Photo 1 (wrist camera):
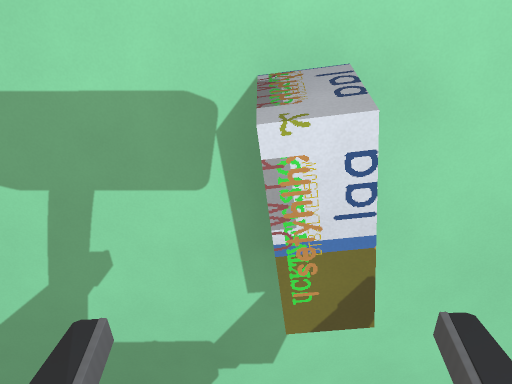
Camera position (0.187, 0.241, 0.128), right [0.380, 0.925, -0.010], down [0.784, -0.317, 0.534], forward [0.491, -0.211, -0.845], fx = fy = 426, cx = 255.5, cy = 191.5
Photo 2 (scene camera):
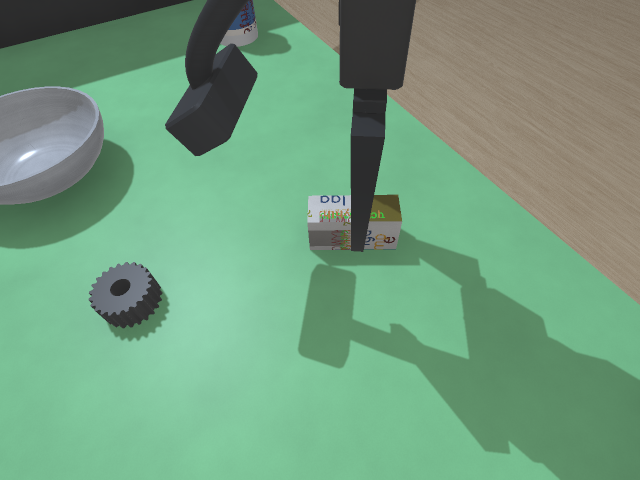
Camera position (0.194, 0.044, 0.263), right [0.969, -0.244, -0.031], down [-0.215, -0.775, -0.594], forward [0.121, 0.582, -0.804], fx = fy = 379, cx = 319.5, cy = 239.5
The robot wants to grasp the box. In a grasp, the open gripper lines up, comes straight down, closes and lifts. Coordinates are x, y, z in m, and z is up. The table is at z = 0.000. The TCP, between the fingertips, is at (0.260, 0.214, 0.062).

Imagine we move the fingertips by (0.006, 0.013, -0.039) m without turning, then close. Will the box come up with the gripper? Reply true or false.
true

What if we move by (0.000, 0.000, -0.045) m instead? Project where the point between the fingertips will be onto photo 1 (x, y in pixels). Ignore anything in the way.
(268, 212)

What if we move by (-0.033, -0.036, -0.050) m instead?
(121, 156)
